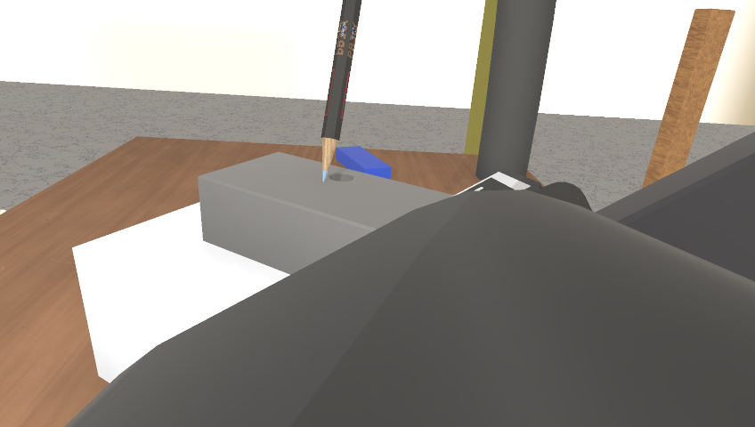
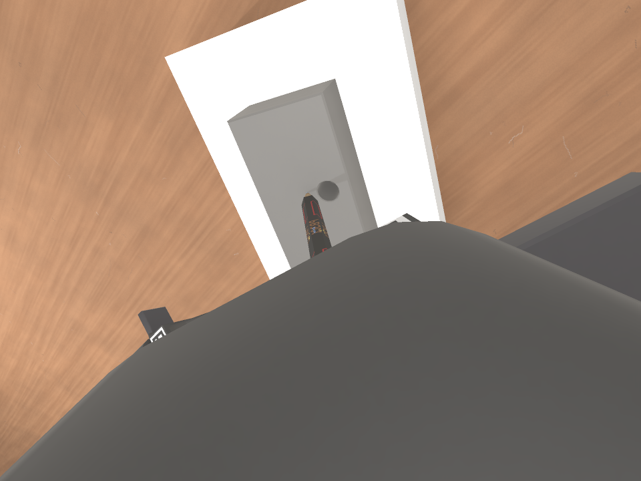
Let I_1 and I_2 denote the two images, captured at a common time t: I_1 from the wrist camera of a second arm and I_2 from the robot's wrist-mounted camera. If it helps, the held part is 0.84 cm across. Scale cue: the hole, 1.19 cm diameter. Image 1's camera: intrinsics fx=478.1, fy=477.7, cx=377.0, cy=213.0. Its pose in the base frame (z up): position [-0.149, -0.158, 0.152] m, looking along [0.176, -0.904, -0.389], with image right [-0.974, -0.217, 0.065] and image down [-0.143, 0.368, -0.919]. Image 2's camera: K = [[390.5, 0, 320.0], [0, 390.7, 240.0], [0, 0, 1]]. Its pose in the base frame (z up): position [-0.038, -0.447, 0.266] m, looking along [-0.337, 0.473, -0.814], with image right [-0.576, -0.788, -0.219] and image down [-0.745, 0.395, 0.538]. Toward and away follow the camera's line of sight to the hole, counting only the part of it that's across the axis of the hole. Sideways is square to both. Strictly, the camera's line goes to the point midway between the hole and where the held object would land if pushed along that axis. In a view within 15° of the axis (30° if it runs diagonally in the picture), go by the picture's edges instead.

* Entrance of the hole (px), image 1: (341, 176)
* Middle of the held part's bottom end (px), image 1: (323, 181)
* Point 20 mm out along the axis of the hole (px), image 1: (343, 134)
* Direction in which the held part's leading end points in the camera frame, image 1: [-0.16, 0.99, 0.04]
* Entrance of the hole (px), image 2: (328, 191)
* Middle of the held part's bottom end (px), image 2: (307, 192)
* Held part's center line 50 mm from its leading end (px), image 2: (314, 223)
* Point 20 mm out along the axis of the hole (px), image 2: (319, 209)
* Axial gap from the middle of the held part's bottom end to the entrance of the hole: 0.3 mm
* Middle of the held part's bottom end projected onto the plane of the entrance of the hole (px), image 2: (307, 192)
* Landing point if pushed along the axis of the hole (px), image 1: (323, 182)
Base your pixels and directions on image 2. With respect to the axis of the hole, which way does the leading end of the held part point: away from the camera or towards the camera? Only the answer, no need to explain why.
Away
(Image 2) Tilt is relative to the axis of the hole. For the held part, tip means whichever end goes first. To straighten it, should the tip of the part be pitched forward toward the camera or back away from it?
The tip should be pitched forward toward the camera.
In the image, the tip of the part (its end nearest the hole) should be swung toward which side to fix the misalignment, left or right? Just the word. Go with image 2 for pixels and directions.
right
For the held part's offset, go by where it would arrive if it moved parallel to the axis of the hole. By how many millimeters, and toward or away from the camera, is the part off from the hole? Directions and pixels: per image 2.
6.5 mm away from the camera.
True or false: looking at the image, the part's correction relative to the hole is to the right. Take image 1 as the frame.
True
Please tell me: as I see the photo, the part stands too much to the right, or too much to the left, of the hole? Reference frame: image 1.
Too much to the left
